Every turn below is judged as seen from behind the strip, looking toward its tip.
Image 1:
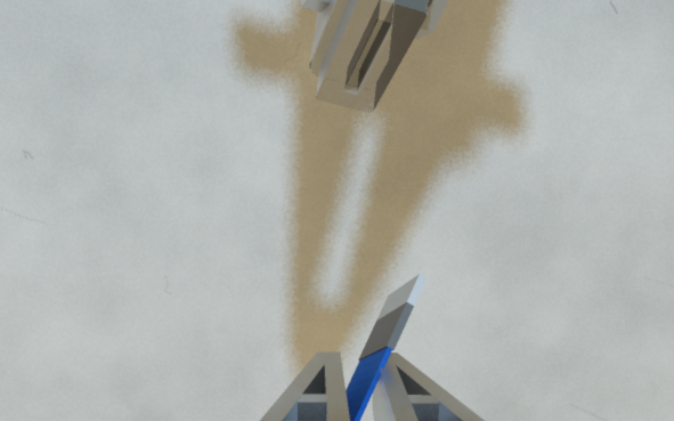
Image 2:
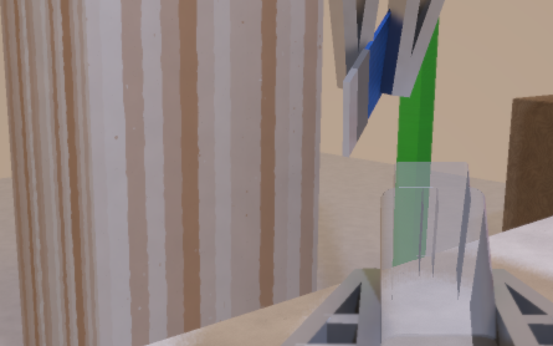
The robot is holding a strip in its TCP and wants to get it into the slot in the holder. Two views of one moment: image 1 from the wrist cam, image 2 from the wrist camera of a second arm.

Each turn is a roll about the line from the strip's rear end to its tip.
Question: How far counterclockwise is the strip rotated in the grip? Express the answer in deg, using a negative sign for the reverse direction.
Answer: -13
